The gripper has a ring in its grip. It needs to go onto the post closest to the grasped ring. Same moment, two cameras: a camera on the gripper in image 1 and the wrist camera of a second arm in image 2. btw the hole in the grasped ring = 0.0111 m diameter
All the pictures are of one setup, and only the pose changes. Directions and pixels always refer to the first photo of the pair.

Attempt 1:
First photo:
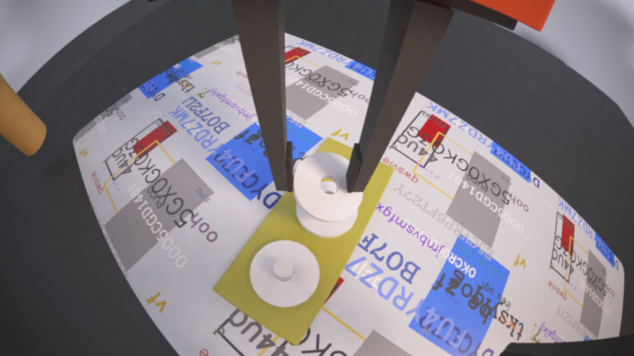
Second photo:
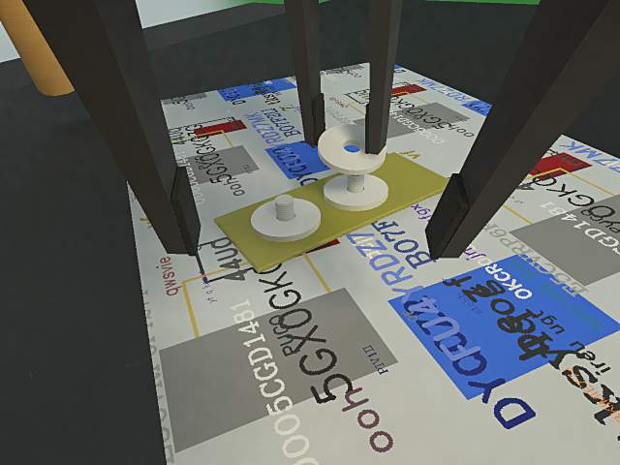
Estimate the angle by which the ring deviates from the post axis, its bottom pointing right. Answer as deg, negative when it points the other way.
-14.9

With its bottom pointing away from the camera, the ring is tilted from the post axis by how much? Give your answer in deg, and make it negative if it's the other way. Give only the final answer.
+9.5

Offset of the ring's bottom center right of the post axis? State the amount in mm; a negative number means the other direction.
-2.1

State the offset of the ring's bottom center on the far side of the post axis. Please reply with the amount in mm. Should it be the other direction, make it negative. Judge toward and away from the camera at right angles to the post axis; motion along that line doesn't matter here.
-1.2

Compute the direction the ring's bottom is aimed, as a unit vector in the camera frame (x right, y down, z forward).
[-0.28, 0.36, 0.89]

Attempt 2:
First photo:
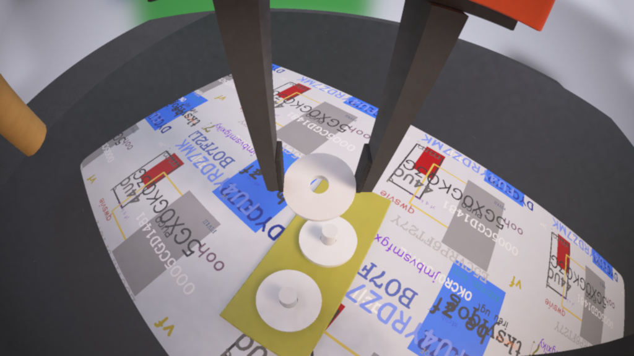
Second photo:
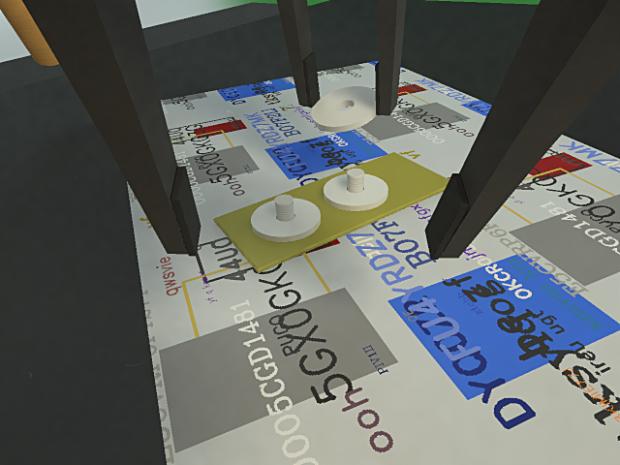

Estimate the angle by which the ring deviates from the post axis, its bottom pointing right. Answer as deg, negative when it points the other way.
+3.1

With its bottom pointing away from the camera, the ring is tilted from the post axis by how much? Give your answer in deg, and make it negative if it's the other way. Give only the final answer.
+15.9

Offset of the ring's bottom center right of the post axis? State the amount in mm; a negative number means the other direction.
-10.3

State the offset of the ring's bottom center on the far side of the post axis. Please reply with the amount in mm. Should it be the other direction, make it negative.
+6.8

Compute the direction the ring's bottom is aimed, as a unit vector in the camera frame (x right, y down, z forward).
[0.04, 0.44, 0.90]
